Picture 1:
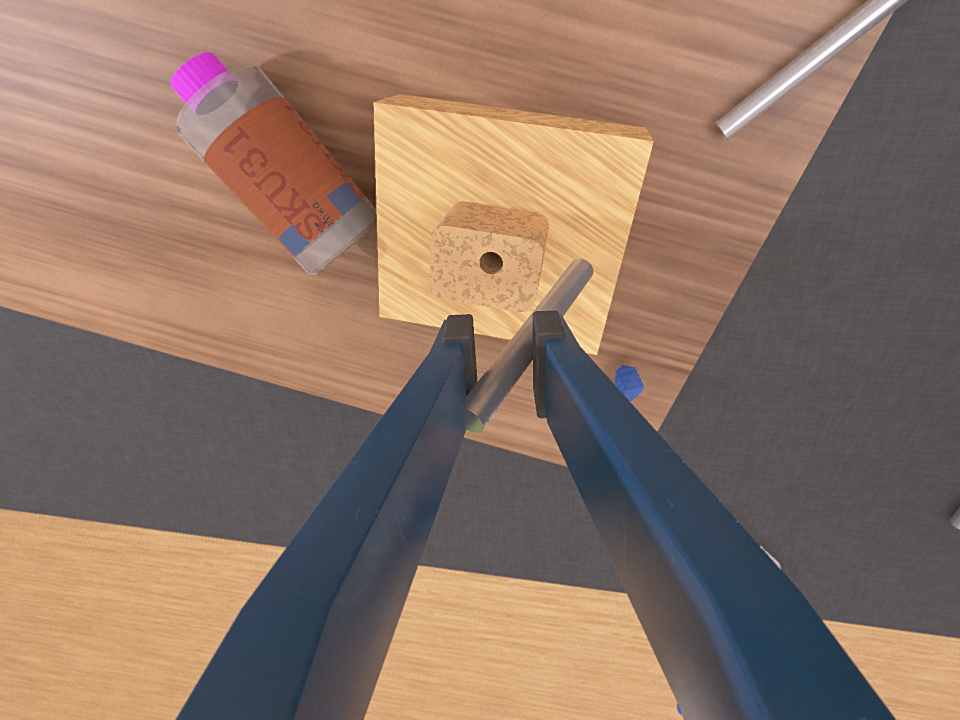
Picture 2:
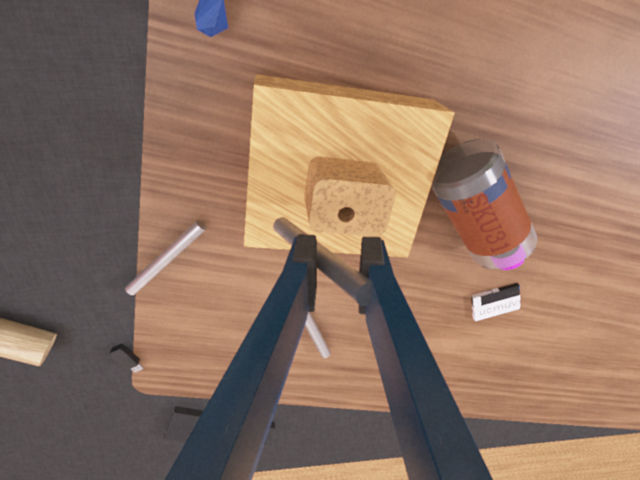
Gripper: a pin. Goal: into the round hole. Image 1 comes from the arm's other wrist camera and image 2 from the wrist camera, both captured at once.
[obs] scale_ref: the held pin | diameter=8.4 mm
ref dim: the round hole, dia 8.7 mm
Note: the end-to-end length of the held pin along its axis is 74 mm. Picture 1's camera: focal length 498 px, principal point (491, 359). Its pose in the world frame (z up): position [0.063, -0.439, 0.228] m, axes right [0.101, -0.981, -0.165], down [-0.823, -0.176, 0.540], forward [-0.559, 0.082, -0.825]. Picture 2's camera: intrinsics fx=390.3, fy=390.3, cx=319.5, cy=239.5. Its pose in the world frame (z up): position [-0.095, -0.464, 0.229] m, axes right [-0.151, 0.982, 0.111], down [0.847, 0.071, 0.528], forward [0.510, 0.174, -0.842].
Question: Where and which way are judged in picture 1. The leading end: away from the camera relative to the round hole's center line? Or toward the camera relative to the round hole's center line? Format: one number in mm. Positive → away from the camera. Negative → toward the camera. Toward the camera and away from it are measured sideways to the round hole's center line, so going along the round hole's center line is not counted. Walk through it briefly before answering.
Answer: Picture 1: leading end at (581, 269), round hole at (491, 263)
Picture 2: leading end at (281, 225), round hole at (346, 214)
Let g be the gap along the axis, d the offset away from picture 1's camera, and s the offset to the right in picture 1
s ≈ 31.2 mm
In picture 1 it looks -10.5 mm out along the axis: 0.41 g + 0.89 d - 0.19 s = -10.5
In picture 2 it looks -5.6 mm out along the axis: 0.5 g - 0.74 d - 0.46 s = -5.6
Solving: g = 5.9 mm, d = -7.8 mm
Answer: -7.8
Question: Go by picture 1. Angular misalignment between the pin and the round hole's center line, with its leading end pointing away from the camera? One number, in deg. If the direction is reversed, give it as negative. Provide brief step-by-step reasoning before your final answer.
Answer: If it were straight, the pin would be seen about 23° from end-on
It's seen about 38° from end-on
Its tail end leans 38 - 23 = 15° away from the camera, so its leading end points toward the camera
Answer: -15
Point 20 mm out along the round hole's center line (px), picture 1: (481, 286)
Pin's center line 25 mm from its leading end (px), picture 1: (550, 310)
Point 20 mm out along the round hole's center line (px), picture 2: (353, 235)
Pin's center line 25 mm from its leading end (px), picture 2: (303, 243)
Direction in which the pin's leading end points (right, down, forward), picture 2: [-0.45, -0.33, 0.83]
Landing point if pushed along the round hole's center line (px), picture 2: (281, 219)
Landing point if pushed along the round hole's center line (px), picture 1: (582, 262)
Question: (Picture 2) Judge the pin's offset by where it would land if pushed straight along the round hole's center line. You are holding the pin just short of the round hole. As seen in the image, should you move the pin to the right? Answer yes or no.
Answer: Yes
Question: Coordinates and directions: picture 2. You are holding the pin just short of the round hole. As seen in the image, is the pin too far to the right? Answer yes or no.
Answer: No
